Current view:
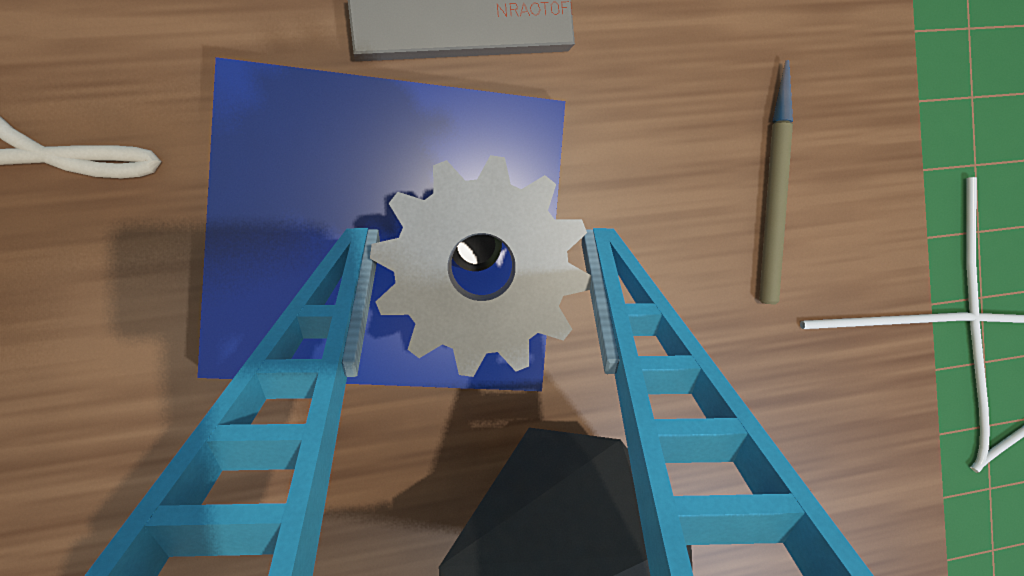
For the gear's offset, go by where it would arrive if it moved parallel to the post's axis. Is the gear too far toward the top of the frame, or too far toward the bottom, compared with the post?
Too far toward the bottom

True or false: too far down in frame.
True

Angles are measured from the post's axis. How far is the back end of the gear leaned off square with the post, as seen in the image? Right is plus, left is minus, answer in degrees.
-8°

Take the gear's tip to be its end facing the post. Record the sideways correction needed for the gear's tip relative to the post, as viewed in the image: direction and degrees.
Left, 8°
